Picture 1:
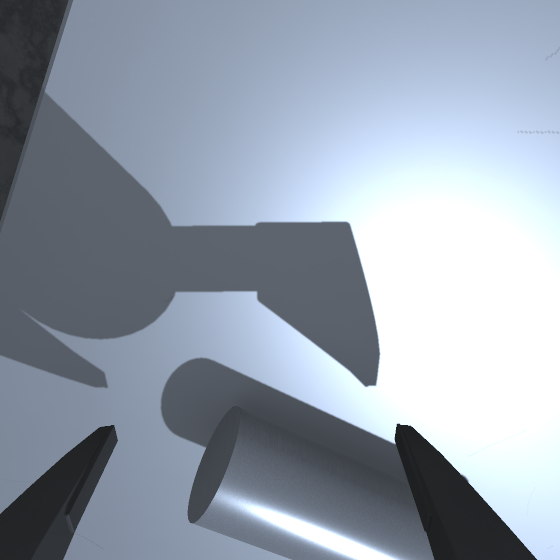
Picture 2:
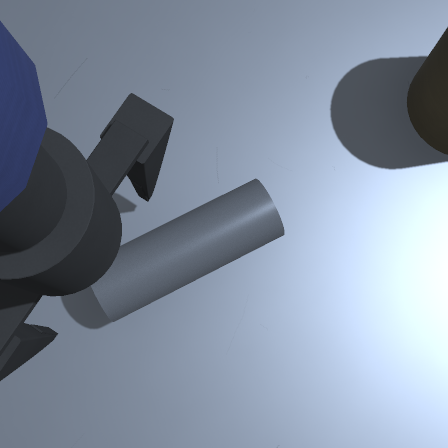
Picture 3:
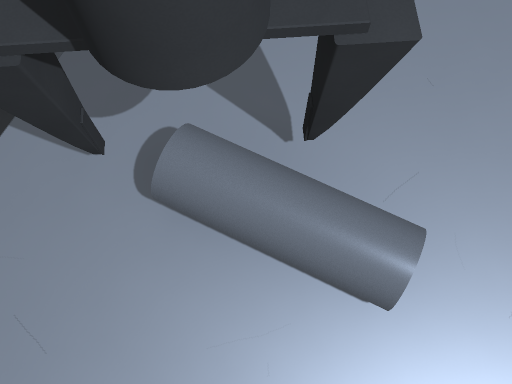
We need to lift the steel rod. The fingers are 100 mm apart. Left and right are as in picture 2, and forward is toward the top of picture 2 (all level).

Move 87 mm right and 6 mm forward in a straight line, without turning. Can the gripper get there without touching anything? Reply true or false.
false
